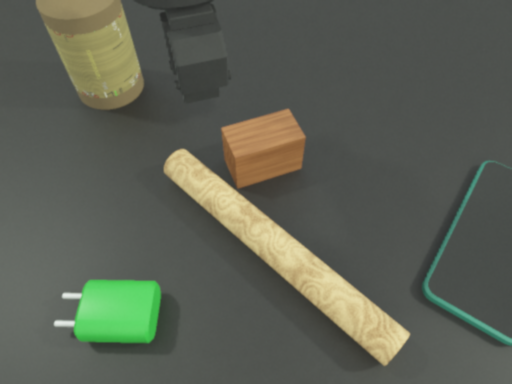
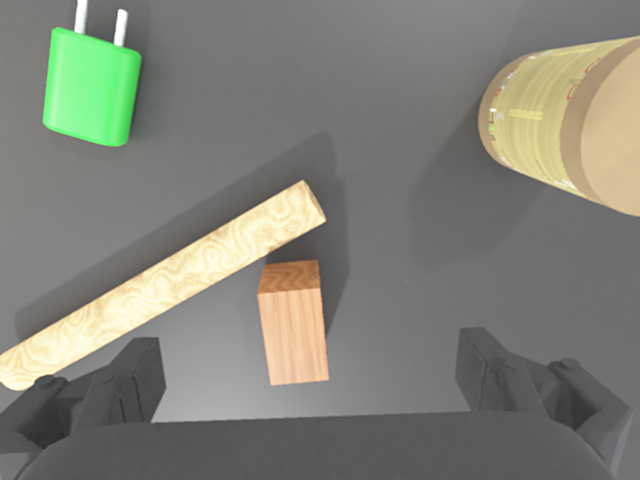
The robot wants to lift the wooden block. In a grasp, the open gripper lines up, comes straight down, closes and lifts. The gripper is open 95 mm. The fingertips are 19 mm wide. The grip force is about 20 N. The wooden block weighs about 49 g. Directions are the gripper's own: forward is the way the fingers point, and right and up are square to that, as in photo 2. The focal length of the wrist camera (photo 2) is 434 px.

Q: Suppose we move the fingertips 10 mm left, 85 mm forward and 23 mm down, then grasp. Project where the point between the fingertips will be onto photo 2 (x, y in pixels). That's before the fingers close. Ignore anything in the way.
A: (289, 300)

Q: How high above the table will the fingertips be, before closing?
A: 47 mm

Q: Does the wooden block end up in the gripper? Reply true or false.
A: false
